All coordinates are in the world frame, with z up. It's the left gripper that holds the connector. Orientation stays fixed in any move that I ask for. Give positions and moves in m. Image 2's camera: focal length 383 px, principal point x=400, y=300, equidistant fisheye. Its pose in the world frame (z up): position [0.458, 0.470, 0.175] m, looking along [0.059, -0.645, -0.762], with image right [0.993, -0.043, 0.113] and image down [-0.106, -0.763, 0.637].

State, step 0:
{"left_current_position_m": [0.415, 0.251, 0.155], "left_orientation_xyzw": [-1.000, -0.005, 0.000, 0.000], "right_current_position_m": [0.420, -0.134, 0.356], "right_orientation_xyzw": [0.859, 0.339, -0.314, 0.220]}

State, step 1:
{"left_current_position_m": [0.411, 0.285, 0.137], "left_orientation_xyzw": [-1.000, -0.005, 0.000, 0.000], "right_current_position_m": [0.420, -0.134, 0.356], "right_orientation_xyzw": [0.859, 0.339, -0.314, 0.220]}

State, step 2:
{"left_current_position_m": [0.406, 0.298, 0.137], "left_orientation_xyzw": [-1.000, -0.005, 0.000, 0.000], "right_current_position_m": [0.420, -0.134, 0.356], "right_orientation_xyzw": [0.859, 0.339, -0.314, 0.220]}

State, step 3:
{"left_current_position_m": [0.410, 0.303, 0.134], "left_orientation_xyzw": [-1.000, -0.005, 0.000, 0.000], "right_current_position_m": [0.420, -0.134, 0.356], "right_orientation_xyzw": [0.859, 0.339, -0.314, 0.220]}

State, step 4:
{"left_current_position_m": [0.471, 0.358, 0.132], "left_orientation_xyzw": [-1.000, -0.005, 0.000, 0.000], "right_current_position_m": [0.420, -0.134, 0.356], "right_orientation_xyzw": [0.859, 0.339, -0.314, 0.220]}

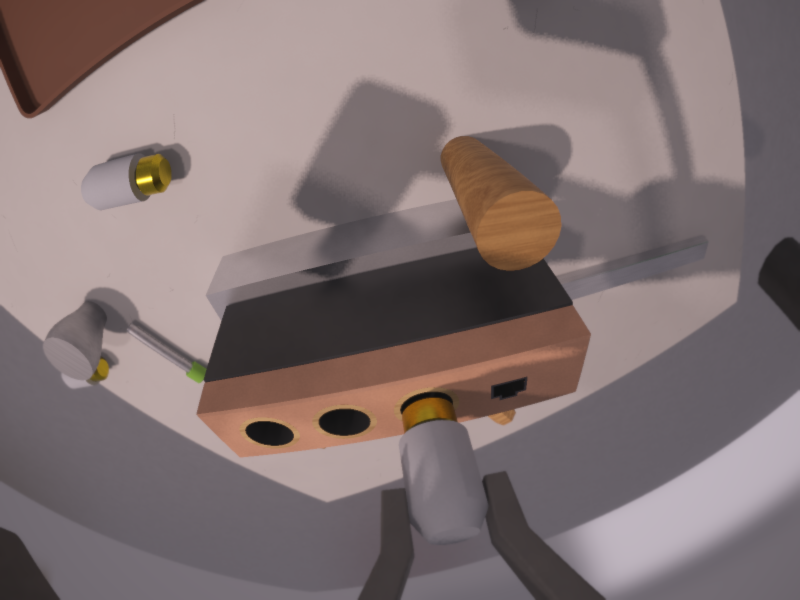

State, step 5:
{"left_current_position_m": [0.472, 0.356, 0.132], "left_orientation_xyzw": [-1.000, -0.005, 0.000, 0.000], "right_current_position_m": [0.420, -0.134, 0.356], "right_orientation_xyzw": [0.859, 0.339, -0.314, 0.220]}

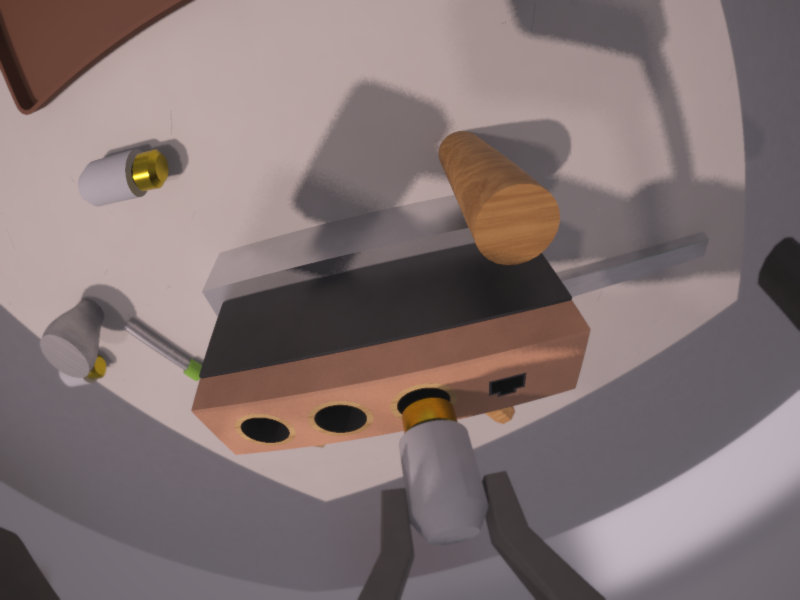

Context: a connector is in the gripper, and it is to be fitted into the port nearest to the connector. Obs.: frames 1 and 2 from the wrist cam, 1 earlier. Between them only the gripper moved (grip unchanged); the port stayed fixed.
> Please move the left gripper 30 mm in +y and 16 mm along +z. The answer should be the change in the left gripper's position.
[0.000, 0.030, 0.016]

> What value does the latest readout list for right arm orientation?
[0.859, 0.339, -0.314, 0.220]
